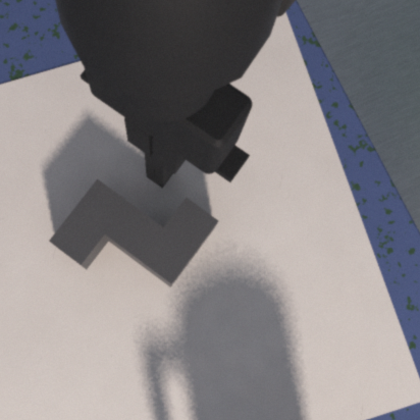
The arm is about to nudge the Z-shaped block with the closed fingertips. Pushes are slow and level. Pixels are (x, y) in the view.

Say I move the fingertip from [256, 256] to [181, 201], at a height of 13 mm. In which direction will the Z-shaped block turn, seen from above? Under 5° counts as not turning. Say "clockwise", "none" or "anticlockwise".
anticlockwise
